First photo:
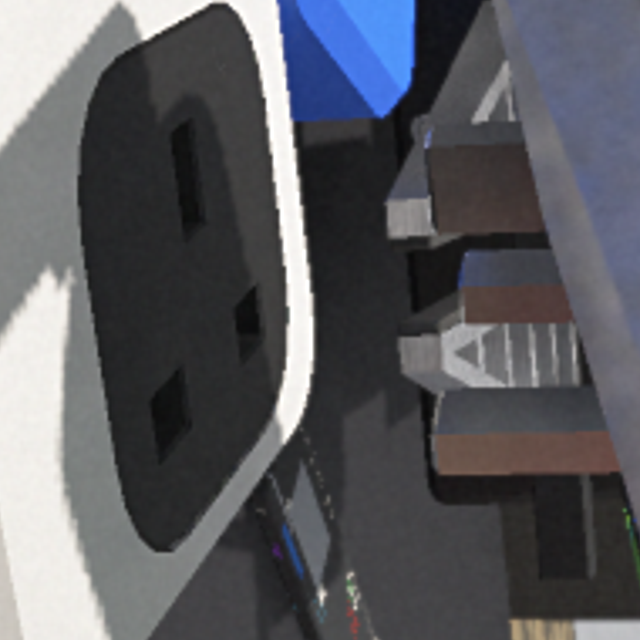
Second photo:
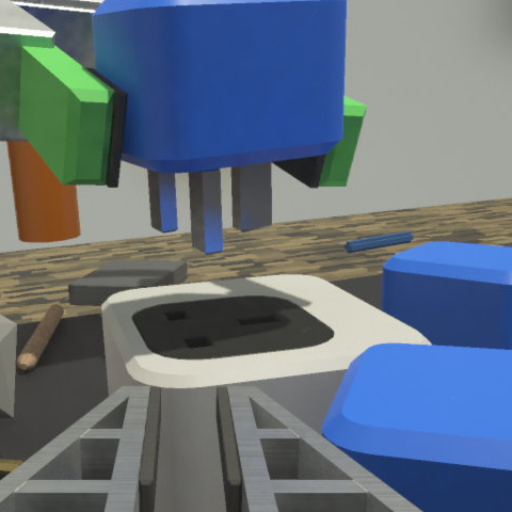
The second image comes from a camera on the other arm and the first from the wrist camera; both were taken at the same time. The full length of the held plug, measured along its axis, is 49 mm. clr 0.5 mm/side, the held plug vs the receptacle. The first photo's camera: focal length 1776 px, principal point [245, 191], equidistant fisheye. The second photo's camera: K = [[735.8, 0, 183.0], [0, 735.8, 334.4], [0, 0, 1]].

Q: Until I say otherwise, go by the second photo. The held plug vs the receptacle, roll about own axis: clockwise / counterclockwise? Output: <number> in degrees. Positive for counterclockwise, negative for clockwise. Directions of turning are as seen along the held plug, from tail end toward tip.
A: 13

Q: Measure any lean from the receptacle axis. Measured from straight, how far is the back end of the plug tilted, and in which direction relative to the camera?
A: 5°, toward the camera

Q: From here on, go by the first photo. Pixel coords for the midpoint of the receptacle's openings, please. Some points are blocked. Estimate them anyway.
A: [199, 263]

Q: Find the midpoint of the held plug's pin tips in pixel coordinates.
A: [439, 259]

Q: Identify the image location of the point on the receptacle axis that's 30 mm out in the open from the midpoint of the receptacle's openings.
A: [546, 254]

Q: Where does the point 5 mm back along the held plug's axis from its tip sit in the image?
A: [499, 257]

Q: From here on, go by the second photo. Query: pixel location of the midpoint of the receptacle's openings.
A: [227, 323]

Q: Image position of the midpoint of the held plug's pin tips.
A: [223, 233]

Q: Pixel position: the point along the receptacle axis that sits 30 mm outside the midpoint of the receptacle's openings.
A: [222, 192]

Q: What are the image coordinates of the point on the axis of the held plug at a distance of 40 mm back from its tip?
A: [216, 41]

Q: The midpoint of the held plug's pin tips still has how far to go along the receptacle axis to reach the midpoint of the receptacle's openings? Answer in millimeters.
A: 21.0 mm

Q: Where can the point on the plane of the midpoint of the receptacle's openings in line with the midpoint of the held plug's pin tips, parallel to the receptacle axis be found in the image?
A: [226, 323]

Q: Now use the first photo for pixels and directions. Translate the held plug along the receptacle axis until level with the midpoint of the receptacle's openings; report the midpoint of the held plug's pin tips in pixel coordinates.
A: [200, 265]

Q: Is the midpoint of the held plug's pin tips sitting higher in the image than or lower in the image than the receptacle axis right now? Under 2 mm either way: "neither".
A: neither
